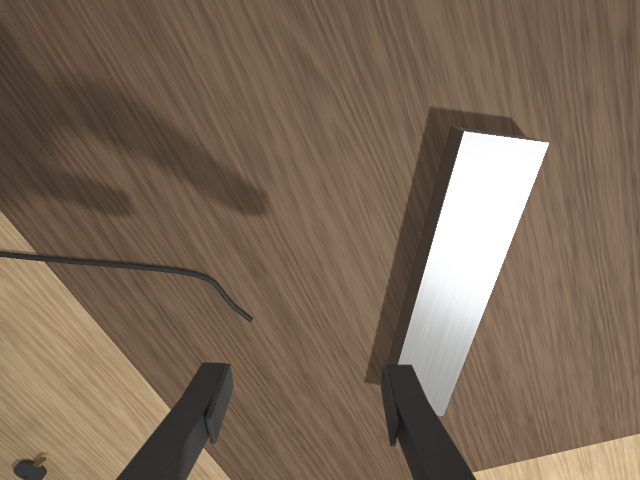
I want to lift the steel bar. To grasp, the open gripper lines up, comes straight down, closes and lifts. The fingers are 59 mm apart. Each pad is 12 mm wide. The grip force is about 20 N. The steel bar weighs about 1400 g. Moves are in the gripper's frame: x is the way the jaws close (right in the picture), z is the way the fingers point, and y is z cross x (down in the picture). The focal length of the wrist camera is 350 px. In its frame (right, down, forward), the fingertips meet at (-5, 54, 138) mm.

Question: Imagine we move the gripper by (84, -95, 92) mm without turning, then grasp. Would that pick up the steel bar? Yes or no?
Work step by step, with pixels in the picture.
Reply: Open fingertips: (415, 102) and (531, 100)
Their height above the table: 6 mm
Way in: clear.
Between the pads: nothing. They close 7 mm to the side of it.
Answer: No

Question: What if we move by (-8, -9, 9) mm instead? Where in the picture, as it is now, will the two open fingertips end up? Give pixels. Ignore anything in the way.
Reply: (215, 341) and (358, 342)

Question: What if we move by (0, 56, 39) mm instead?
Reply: (262, 397) and (366, 398)

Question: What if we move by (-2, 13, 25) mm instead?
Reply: (245, 354) and (368, 354)

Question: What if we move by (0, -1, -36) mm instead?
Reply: (201, 462) and (397, 465)
